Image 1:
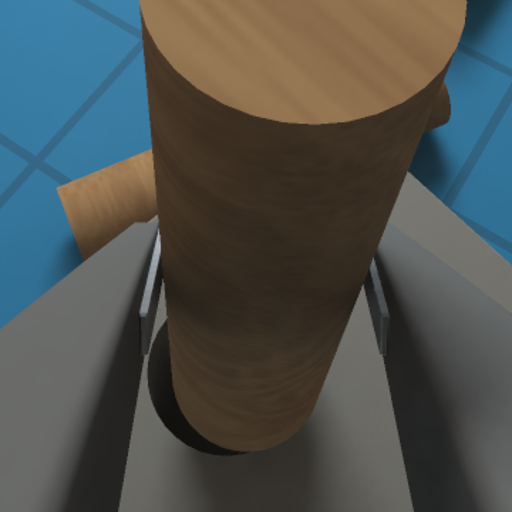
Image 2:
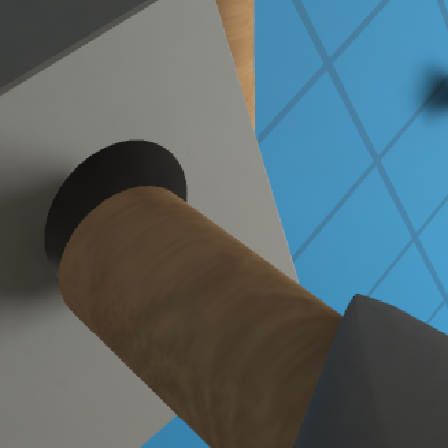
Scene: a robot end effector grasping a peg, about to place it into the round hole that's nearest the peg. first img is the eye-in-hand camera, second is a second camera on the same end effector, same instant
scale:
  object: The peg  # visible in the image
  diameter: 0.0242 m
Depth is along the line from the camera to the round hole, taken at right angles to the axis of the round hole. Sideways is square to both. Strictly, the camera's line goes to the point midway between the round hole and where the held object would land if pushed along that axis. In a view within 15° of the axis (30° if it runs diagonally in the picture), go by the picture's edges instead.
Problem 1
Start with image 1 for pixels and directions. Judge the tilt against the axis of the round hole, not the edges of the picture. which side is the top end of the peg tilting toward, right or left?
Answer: right
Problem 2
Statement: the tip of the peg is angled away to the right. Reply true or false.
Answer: false
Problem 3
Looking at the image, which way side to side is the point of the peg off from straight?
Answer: Left
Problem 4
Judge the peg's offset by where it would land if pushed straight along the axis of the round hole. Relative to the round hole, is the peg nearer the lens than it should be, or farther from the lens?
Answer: Nearer
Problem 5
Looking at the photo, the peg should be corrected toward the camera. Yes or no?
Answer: No
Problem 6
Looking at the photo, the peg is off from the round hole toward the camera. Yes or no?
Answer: Yes
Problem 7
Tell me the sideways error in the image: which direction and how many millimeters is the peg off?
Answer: Right, 3.2 mm
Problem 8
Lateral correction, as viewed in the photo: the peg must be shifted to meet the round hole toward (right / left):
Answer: Left
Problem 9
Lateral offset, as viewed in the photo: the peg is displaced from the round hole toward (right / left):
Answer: Right
